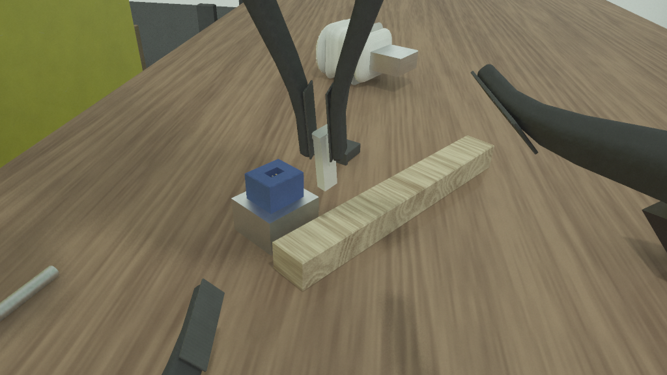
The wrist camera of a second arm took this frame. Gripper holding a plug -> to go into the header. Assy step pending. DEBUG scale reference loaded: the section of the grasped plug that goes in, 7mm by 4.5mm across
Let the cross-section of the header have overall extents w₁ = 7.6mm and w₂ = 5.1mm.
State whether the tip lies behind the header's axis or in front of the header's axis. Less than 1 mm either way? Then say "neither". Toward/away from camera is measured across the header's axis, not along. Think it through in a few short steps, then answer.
Tip at [327, 185], header at [274, 172]
Gap along the axis ≈ 0.8 mm
Pushed straight in, it lands at [327, 187]
Its miss has a component of 15.3 px toward the viewer
Scale that way ≈ 1.23 px/mm
Offset = 15.3 / 1.23 = 12.4 mm
Answer: in front
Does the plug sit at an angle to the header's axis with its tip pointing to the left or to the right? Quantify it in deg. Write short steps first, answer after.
Tip at [327, 185]
20 mm back along its center line: [324, 146]
If it were straight, that would be at [328, 142]
The difference has a component of 4.5 px to the left
At about 2.58 px/mm, that's 4.5 / 2.58 = 1.7 mm
Its top leans asin(1.7 / 20) = 5° that way, so its tip points to the right
Answer: right, 5°
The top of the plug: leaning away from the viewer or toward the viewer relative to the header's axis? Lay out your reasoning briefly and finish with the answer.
If it were straight, the plug would be seen about 58° from end-on
It's seen about 50° from end-on
Its top leans 58 - 50 = 8° toward the viewer, so its tip points away from the viewer
Answer: toward
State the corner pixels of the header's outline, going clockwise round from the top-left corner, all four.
[263, 173], [277, 167], [284, 171], [271, 177]
